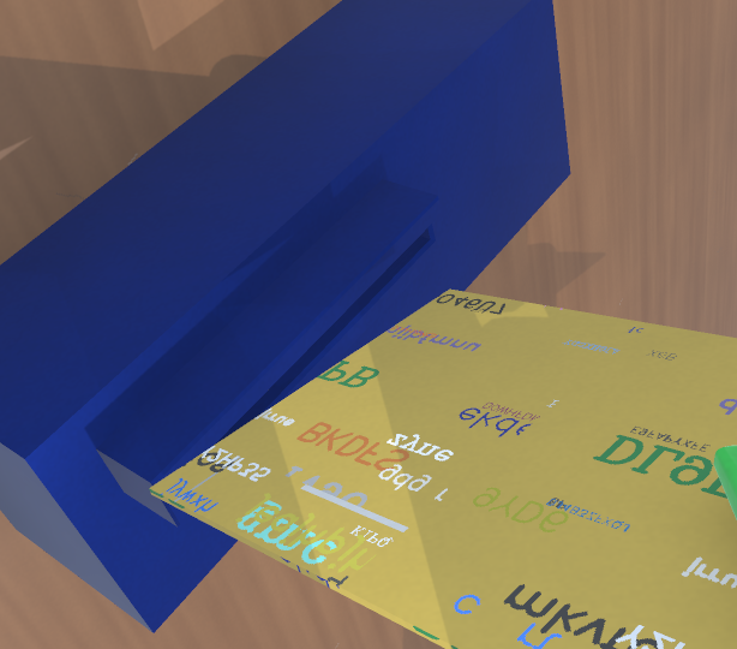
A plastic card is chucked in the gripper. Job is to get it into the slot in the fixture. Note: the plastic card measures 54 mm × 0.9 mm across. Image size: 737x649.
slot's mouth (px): [320, 348]
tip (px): [316, 379]
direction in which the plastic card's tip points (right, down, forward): [-0.69, -0.15, 0.71]
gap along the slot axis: 8.1 mm
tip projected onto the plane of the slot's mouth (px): [273, 359]
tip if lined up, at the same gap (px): [362, 367]

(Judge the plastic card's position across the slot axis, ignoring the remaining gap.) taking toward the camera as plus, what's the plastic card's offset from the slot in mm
+8.7 mm

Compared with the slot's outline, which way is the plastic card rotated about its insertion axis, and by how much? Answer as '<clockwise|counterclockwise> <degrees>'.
clockwise 13

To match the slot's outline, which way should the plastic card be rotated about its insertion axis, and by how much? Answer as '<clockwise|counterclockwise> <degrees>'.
counterclockwise 13

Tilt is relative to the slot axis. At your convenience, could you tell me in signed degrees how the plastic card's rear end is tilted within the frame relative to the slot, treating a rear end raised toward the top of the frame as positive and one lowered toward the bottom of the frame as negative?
+6°

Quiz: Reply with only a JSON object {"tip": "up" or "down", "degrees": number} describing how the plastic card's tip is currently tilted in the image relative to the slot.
{"tip": "down", "degrees": 6}

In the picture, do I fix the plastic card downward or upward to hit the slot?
Fix it upward in the picture.

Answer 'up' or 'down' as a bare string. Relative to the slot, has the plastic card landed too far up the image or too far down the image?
down

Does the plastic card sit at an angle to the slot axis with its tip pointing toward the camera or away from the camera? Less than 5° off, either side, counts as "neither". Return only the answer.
away

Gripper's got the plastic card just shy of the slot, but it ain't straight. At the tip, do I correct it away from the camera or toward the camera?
Toward
